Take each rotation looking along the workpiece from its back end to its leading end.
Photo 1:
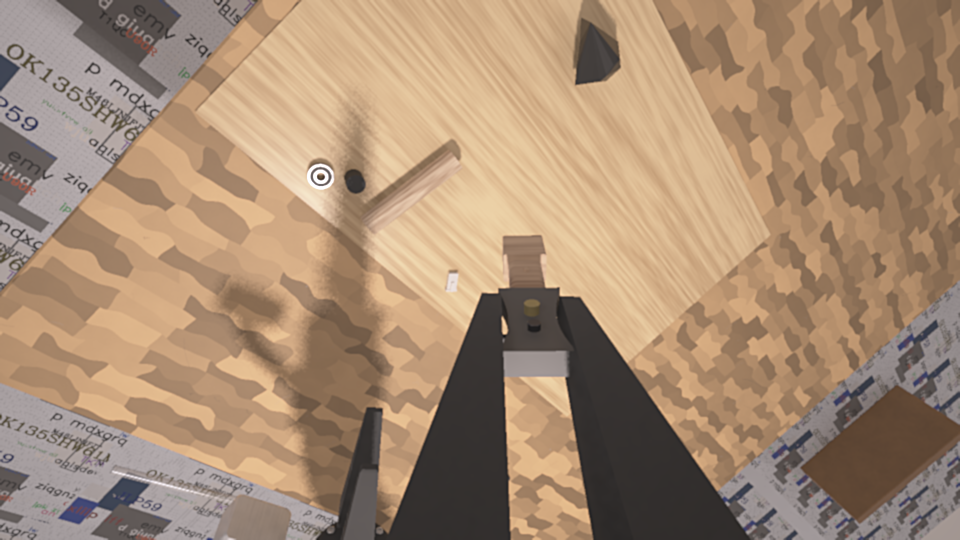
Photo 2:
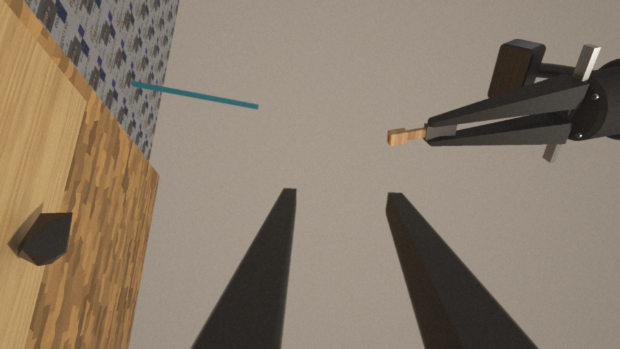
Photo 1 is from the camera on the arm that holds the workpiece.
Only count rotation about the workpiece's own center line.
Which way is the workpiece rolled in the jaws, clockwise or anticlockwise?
Anticlockwise
